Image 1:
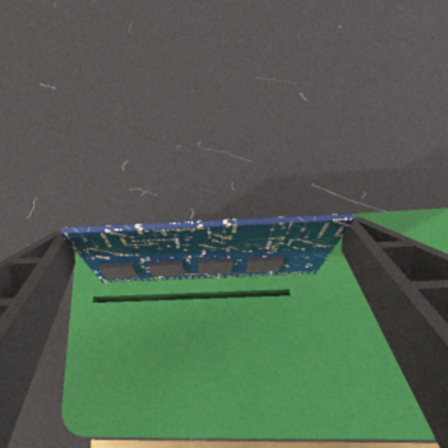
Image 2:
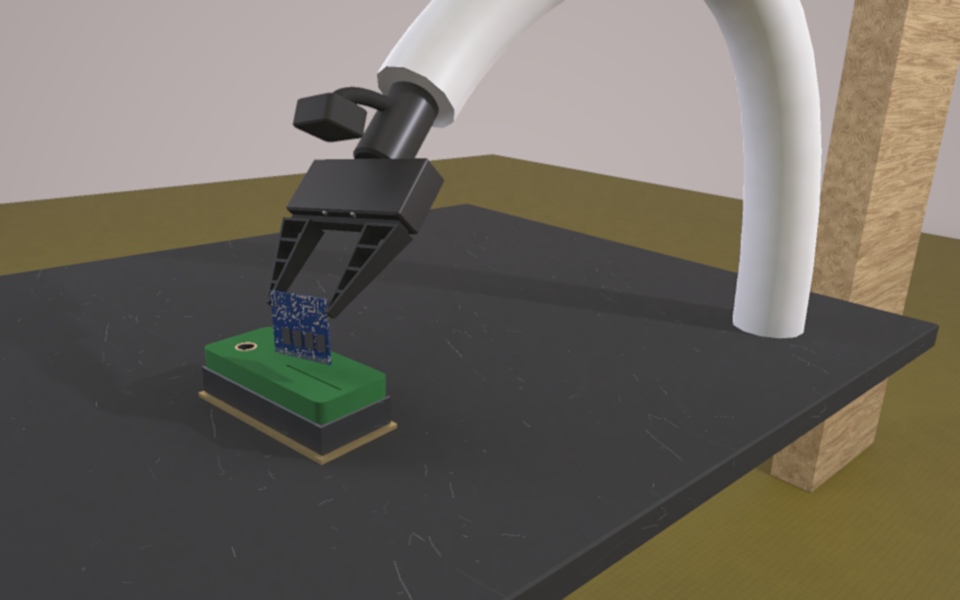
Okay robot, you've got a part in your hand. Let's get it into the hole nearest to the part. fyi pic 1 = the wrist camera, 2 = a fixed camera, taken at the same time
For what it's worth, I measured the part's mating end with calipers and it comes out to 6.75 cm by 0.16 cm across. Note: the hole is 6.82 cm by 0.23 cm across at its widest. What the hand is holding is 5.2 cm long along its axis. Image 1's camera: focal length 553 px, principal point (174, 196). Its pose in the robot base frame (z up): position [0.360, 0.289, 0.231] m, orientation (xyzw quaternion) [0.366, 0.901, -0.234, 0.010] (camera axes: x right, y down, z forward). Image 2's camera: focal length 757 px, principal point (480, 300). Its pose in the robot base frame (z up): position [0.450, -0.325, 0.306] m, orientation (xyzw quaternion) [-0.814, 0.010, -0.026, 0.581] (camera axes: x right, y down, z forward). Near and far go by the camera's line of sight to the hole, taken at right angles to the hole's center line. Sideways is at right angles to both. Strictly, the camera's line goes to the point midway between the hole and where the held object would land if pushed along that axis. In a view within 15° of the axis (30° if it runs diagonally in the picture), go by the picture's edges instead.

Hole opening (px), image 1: (188, 296)
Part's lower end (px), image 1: (207, 276)
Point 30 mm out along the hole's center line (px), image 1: (171, 270)
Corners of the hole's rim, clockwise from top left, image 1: (94, 296), (287, 289), (288, 295), (94, 303)
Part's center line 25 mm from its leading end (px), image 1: (206, 255)
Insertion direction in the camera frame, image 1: [0.19, 0.41, 0.89]
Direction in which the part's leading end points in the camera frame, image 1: [0.07, 0.37, 0.93]
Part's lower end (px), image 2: (302, 358)
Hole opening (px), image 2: (312, 377)
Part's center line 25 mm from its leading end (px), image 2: (300, 328)
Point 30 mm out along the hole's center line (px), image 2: (311, 342)
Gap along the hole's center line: 1.4 cm
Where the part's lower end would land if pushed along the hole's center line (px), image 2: (303, 374)
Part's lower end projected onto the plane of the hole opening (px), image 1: (213, 288)

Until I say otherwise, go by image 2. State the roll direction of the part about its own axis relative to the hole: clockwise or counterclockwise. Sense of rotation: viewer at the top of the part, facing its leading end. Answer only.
Counterclockwise

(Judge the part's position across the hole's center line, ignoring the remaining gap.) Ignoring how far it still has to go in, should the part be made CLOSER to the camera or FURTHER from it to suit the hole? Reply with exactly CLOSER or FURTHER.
CLOSER

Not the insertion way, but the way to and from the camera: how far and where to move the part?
5 mm closer to the camera

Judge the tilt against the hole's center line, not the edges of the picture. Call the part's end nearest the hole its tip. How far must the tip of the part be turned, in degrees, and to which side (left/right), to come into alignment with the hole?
2 degrees, left

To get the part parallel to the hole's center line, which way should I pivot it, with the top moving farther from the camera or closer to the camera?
Closer
